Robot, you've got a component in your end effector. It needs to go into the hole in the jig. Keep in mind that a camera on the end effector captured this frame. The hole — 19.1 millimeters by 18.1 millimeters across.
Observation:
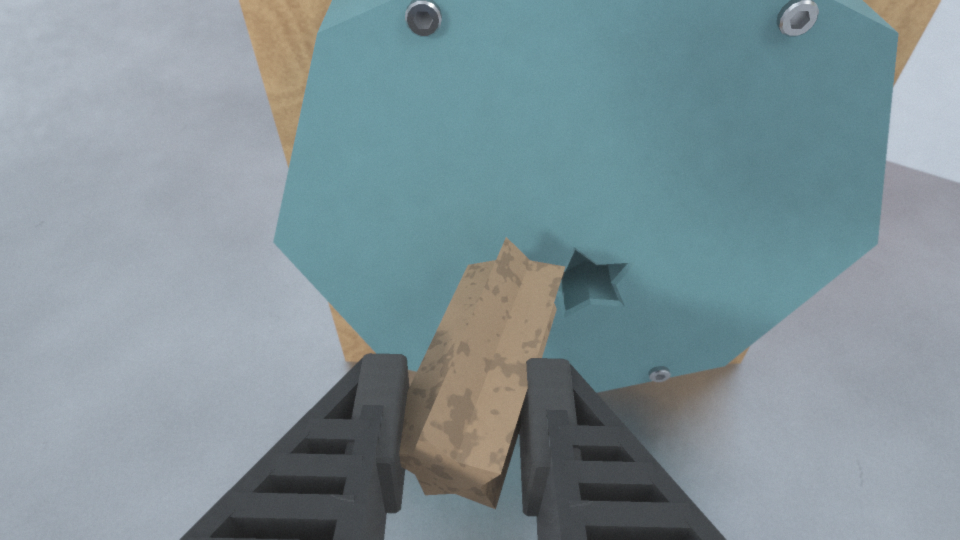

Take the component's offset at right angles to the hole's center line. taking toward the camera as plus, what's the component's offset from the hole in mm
+14.4 mm
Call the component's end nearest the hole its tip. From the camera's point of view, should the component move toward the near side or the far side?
Toward the far side.
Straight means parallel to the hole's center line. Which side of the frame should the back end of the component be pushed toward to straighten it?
Right
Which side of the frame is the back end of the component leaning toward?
Left
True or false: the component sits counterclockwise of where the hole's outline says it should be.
False.
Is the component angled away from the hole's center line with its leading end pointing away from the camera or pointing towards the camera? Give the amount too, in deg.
Away, 4°
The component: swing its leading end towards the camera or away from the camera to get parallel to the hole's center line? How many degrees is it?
Towards, 4°
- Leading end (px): (518, 277)
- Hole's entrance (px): (585, 285)
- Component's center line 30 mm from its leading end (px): (465, 416)
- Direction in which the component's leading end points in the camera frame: [0.31, -0.68, 0.67]
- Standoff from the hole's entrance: 9.3 mm
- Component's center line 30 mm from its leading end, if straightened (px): (526, 426)
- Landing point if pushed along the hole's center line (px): (516, 242)
